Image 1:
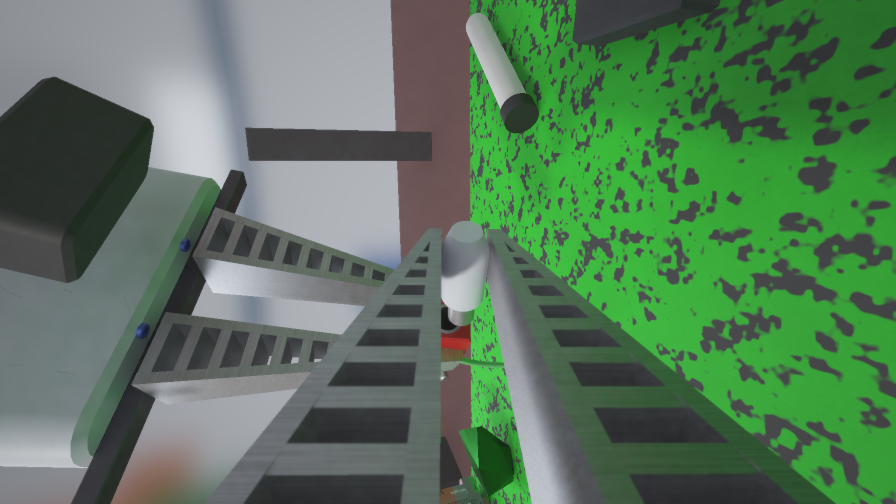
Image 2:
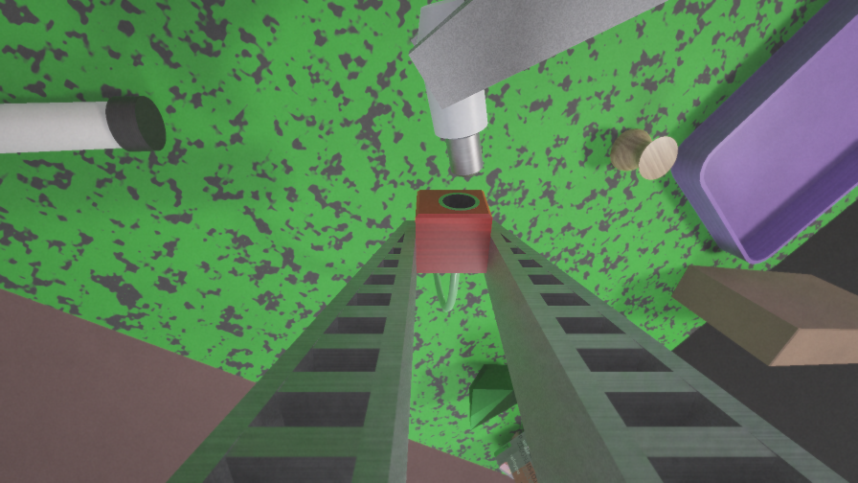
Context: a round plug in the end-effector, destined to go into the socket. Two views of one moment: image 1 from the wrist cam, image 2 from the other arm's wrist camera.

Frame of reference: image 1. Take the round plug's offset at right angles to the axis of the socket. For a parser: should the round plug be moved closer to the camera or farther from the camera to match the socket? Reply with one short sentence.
It should be moved farther from the camera.

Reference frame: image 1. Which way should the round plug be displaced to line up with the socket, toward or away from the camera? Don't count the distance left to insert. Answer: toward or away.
away

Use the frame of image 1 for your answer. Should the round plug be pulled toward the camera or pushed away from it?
pushed

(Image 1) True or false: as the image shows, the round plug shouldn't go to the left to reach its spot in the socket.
False

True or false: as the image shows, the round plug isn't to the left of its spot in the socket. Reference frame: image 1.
True

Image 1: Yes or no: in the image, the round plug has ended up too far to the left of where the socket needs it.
No

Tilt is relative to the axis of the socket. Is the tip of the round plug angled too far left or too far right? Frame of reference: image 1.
Too far right

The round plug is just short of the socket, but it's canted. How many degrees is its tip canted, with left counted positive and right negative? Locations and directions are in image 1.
-9°

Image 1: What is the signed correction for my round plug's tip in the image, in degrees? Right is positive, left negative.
-9°

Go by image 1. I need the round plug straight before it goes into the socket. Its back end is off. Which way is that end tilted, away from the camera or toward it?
Away from the camera.
